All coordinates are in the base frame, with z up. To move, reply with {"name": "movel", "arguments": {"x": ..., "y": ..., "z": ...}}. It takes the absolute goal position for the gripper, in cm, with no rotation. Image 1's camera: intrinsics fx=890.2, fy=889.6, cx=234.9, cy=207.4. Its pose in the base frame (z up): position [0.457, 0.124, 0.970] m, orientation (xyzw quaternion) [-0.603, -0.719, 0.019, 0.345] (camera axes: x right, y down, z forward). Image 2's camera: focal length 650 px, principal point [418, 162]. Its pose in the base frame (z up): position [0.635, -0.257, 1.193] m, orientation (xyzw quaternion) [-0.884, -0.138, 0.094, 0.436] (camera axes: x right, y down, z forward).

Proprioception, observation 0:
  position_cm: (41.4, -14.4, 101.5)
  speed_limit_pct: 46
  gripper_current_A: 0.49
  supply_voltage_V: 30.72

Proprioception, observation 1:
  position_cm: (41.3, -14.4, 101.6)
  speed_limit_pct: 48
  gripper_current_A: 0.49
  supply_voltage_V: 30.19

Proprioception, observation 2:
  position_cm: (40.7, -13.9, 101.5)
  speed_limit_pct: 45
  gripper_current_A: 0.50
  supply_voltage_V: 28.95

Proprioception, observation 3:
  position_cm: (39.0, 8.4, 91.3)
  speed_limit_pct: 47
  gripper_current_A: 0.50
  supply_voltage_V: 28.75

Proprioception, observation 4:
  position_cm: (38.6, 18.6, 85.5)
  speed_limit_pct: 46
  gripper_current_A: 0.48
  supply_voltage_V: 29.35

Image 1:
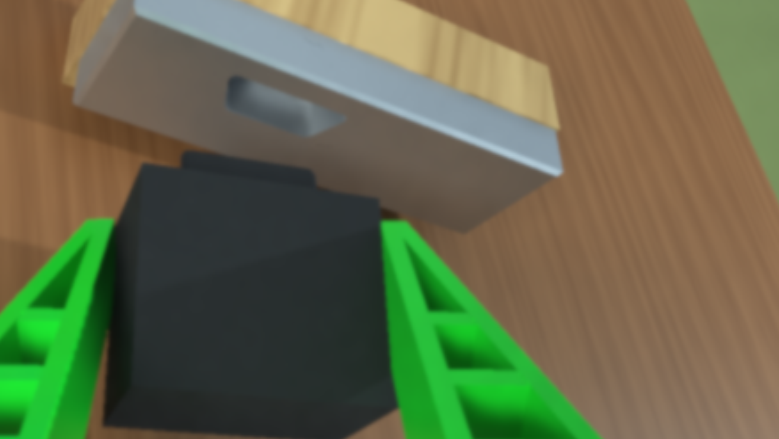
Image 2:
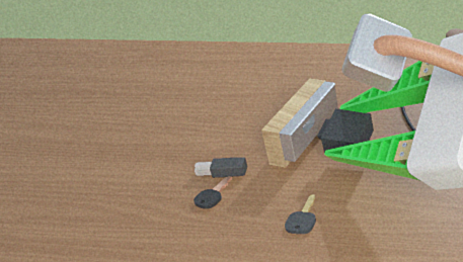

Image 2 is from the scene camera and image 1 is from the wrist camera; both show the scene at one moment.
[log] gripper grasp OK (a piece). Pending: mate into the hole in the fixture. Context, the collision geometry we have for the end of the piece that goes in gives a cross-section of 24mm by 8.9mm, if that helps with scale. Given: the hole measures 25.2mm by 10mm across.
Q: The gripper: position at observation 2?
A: (40.7, -13.9, 101.5)
